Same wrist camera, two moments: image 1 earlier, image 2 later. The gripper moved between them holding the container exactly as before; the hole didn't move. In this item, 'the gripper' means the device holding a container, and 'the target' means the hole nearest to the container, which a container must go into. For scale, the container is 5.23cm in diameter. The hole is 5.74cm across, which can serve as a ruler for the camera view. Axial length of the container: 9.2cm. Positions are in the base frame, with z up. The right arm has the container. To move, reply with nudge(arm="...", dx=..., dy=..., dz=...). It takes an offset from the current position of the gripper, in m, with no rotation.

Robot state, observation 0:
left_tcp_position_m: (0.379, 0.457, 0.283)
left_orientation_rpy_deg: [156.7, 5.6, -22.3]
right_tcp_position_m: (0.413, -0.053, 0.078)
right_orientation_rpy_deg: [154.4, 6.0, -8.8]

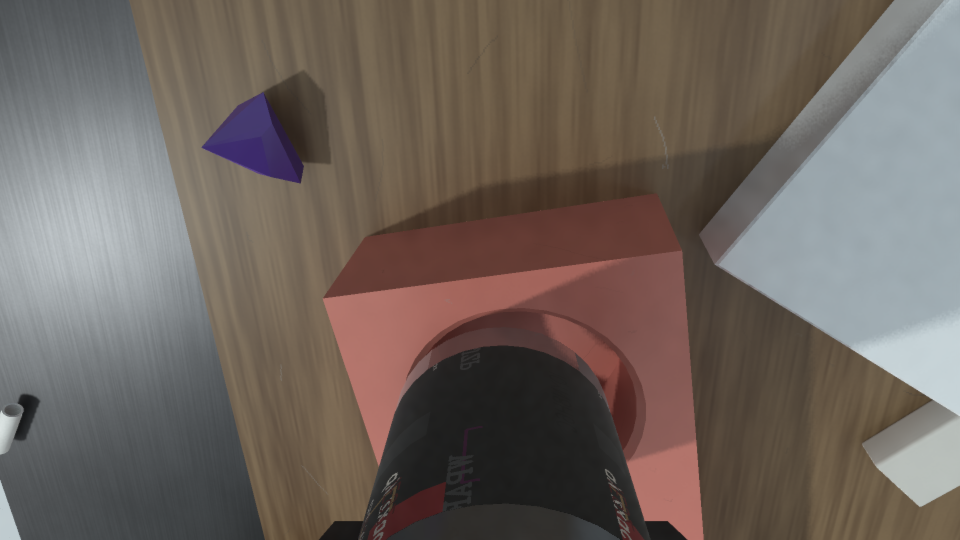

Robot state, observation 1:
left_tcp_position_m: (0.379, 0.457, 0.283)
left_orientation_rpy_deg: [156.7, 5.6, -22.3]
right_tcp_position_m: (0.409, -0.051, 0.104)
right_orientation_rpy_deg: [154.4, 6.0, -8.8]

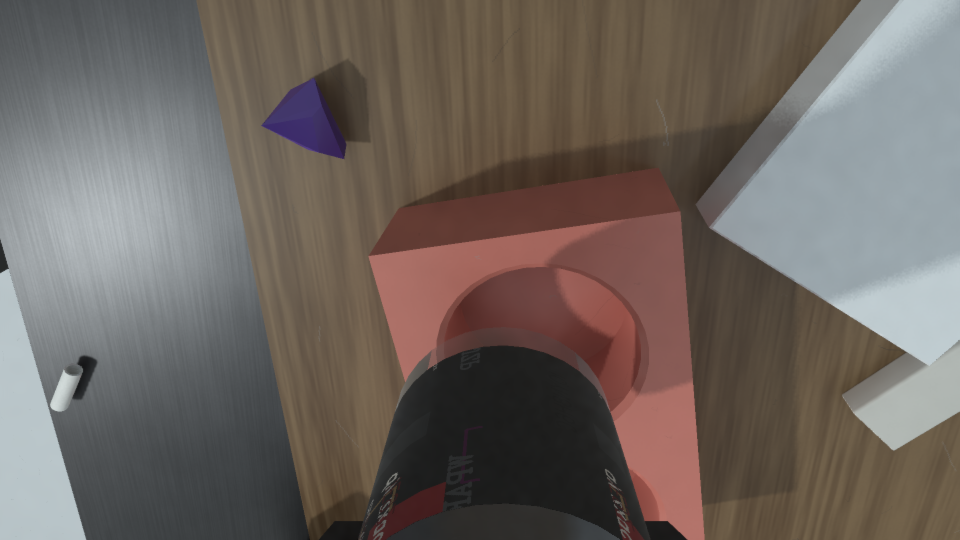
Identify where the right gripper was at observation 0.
(0.413, -0.053, 0.078)
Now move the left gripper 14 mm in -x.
nudge(arm="left", dx=-0.014, dy=0.000, dz=0.000)
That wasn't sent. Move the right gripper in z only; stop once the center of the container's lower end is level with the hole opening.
nudge(arm="right", dx=0.000, dy=0.000, dz=-0.030)
